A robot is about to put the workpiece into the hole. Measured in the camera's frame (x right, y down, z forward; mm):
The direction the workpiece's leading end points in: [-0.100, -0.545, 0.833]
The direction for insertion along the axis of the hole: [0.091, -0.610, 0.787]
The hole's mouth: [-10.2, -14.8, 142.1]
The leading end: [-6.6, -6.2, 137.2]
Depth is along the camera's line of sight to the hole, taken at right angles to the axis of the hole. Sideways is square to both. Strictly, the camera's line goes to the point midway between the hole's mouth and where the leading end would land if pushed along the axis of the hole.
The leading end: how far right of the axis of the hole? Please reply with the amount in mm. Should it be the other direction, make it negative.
5
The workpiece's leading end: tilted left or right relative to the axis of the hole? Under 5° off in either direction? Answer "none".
left
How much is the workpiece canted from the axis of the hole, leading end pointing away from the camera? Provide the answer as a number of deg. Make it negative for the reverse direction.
7
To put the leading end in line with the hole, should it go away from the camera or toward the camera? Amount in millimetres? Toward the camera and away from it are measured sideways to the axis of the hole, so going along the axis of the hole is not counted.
toward, 3 mm
